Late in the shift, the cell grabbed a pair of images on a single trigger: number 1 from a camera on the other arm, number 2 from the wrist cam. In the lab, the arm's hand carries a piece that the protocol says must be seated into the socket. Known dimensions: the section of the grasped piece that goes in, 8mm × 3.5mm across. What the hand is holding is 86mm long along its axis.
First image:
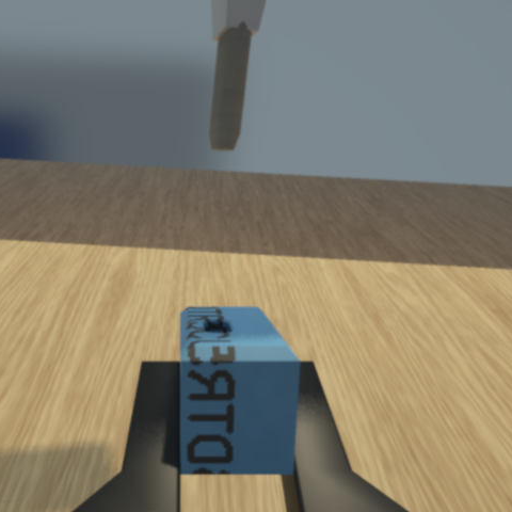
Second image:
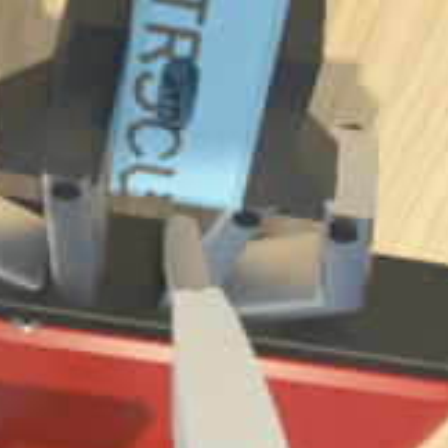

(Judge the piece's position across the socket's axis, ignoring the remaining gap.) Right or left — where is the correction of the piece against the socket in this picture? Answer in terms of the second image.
Right

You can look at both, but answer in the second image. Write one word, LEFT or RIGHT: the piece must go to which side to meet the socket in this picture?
RIGHT

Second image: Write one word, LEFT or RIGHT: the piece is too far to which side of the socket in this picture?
LEFT

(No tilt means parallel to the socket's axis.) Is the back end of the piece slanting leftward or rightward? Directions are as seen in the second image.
It slants rightward.

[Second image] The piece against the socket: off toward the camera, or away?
away

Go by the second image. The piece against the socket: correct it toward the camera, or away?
toward the camera

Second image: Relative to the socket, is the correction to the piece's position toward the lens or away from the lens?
Toward the lens

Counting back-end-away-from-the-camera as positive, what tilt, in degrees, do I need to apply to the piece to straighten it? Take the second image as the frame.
-4 degrees

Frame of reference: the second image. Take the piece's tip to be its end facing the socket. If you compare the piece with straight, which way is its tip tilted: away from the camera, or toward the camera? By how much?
Toward the camera, 4 degrees

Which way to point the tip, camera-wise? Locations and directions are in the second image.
Away from the camera.

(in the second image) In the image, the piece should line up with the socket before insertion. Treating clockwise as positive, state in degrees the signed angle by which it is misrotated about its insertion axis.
-10°
